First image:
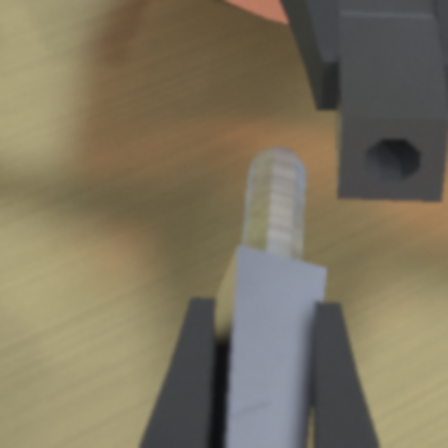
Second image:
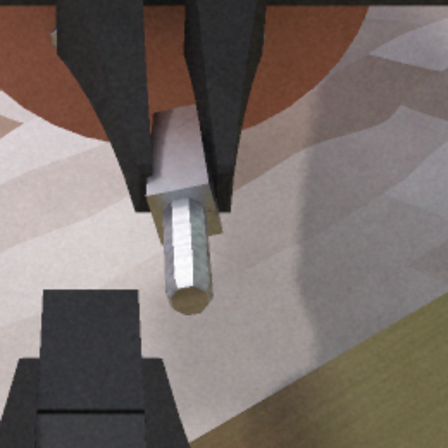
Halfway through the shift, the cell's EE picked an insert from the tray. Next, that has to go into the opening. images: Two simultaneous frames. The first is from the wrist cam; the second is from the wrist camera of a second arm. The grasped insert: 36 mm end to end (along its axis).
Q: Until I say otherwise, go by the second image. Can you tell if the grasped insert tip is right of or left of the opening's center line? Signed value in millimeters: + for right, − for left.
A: 11.5
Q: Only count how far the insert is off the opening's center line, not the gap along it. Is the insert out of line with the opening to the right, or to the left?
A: right
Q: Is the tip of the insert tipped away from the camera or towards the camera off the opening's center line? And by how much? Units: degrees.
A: Towards, 2 degrees
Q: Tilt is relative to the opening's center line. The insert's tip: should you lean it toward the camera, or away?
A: away
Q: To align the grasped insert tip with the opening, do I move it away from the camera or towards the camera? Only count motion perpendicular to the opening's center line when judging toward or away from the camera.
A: Away
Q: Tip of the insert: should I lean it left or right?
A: Right.
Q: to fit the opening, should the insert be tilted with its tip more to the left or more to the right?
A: right
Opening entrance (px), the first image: (392, 160)
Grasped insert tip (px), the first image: (278, 162)
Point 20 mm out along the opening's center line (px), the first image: (404, 313)
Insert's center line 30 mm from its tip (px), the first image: (259, 423)
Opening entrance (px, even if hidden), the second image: (90, 324)
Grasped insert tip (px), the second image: (189, 300)
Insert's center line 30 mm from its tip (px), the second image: (180, 150)
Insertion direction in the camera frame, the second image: [0.00, 0.46, -0.89]
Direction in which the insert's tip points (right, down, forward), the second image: [-0.03, 0.43, -0.90]
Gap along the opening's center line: 2.5 mm
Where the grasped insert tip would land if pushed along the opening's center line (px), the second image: (191, 316)
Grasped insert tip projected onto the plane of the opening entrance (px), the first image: (278, 146)
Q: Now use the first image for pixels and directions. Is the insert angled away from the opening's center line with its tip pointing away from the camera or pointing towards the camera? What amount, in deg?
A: Towards, 2 degrees
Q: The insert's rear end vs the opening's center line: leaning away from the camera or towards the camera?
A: Away
